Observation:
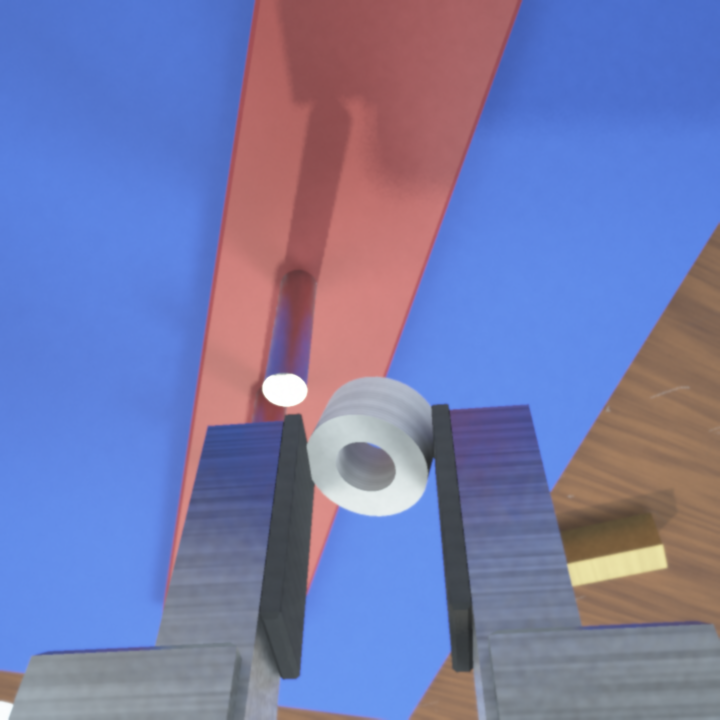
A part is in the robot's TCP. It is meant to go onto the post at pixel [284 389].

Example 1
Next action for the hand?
Swing the part's tail end 14 degrees right and 8 degrees farther from the camera, pivoting on its leading end. Move the part 14 mm left and 2 mm closer to the camera. Then slide it straight on.
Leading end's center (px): [381, 425]
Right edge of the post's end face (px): [306, 390]
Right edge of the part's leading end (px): [439, 437]
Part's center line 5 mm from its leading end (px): [373, 446]
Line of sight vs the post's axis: 42 degrees
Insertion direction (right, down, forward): [0.01, -0.63, 0.78]
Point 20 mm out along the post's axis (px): [270, 498]
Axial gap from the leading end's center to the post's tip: 4 mm
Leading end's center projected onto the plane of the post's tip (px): [381, 407]
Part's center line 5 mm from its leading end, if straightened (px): [382, 451]
